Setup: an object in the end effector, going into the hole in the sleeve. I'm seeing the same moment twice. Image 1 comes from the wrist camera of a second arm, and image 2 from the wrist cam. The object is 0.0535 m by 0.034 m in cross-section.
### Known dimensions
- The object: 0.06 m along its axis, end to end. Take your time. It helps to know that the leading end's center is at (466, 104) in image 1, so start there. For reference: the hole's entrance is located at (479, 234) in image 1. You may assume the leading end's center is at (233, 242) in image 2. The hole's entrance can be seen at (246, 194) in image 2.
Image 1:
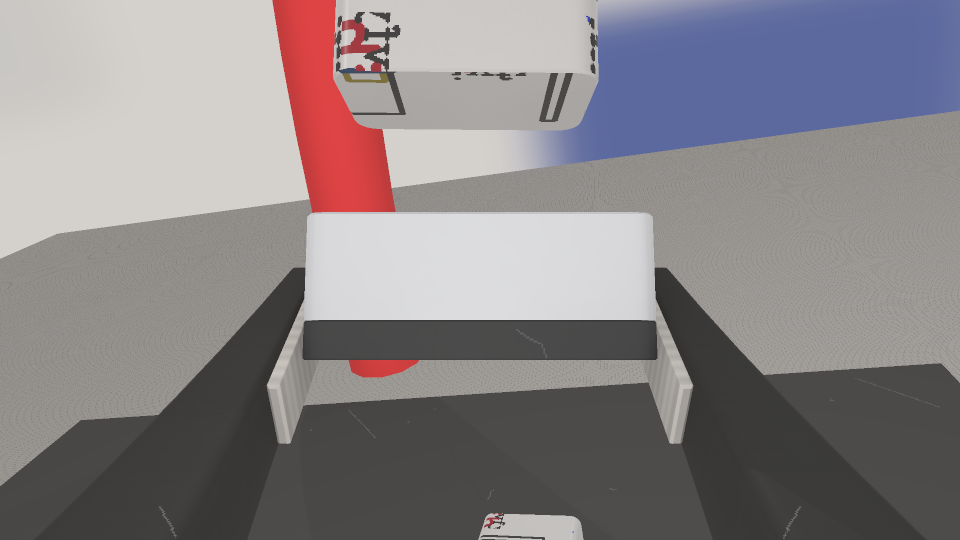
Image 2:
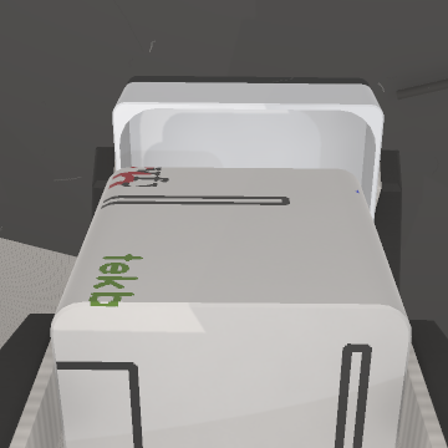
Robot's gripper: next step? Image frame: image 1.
Shift the object 2.9 mm right. Then push it straight in.
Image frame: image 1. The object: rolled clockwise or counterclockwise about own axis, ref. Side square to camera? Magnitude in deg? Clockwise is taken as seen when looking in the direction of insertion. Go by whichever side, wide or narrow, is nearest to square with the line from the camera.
clockwise, 1°
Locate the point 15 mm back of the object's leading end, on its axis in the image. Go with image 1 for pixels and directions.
(467, 39)
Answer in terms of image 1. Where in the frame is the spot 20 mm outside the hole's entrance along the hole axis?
(479, 143)
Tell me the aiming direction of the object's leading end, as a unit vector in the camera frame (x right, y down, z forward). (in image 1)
[-0.01, 0.99, -0.13]
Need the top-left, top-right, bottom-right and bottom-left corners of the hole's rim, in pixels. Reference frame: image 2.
(117, 107), (379, 110), (364, 271), (127, 269)
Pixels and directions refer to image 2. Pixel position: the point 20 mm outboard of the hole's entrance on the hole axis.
(246, 226)
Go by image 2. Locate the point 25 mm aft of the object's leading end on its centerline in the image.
(232, 296)
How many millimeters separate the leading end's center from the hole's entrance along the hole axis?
28.9 mm
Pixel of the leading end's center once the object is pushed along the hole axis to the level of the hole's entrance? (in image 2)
(235, 194)
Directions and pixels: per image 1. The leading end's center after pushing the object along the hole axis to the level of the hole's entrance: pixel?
(466, 234)
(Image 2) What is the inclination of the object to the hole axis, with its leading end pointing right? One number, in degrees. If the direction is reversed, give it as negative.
-1
